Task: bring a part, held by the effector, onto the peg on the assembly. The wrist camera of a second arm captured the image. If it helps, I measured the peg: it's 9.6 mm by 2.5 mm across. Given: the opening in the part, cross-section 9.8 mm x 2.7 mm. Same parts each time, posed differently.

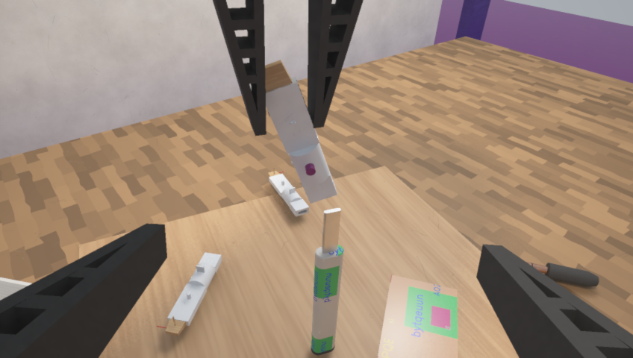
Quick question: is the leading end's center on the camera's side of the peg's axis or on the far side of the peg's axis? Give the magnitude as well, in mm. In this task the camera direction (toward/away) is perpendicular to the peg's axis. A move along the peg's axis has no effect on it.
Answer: camera's side, 3 mm

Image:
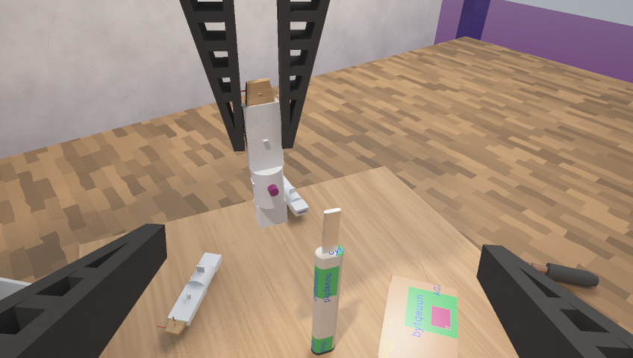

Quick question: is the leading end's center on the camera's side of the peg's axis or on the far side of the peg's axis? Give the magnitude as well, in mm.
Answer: camera's side, 10 mm

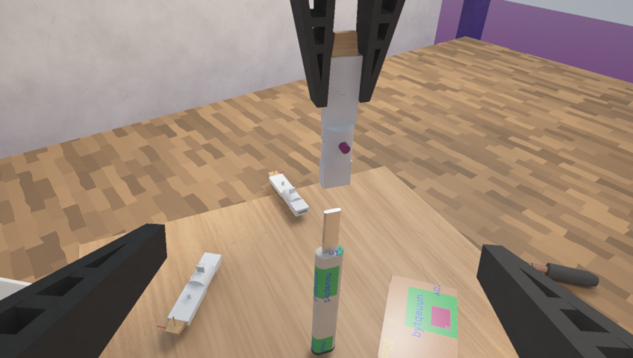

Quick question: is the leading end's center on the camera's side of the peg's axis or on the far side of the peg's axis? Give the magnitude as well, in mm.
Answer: 0 mm

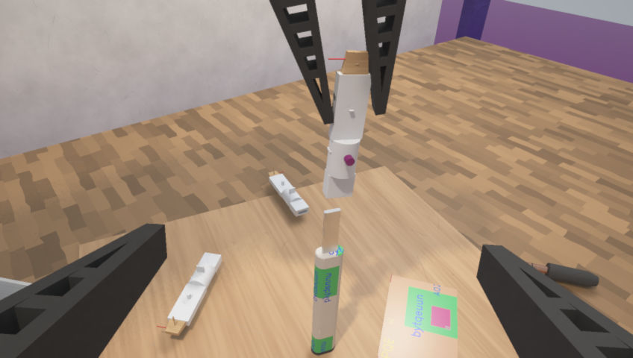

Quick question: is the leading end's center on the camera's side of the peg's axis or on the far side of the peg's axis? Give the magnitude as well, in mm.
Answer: far side, 4 mm

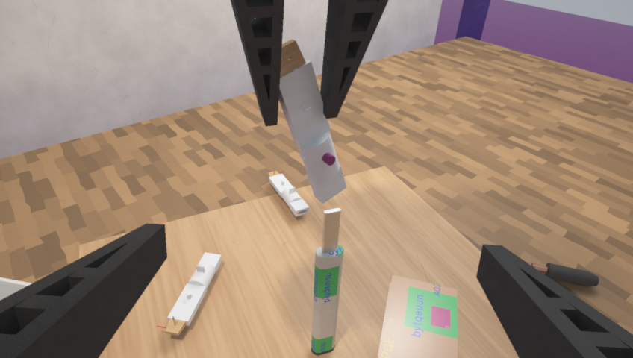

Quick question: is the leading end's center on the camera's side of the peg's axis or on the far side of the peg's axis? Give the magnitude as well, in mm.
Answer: camera's side, 13 mm

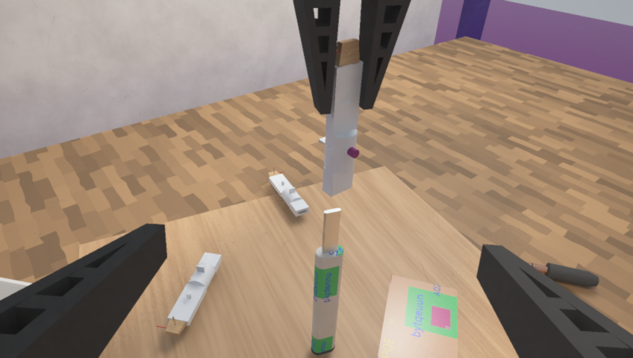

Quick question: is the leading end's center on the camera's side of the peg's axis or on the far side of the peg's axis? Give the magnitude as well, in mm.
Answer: far side, 1 mm
